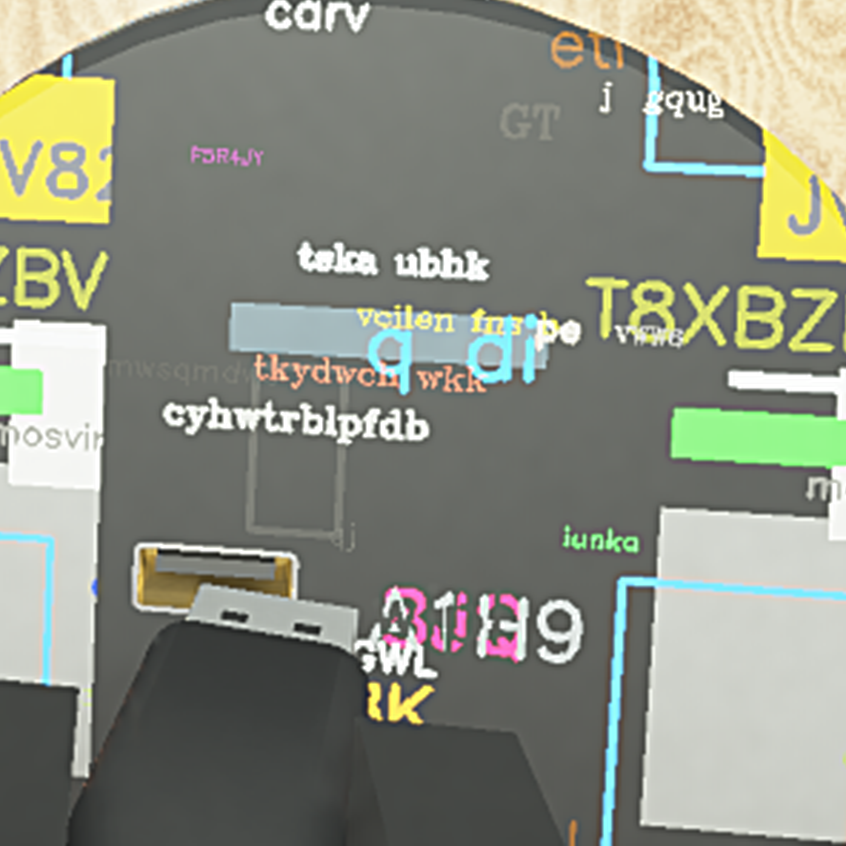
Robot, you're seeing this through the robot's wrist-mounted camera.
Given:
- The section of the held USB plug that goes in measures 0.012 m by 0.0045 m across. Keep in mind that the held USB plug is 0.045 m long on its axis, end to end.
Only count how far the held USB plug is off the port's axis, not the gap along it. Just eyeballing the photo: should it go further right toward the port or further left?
It should go further left.
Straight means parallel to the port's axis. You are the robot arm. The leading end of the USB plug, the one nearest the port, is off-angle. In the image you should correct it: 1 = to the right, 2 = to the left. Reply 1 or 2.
2
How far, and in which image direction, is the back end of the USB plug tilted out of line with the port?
7.3° to the left
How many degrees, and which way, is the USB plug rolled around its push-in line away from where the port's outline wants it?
2.7° clockwise.
